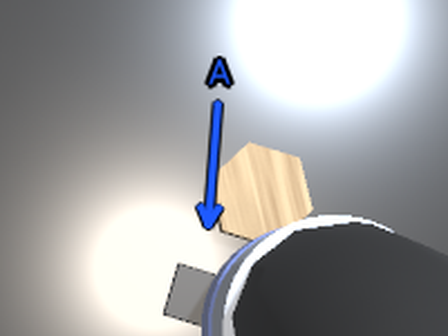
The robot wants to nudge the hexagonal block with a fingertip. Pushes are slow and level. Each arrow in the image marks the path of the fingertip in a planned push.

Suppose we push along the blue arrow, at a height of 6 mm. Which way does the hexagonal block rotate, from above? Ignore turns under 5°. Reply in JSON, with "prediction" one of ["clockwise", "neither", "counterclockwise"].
{"prediction": "counterclockwise"}
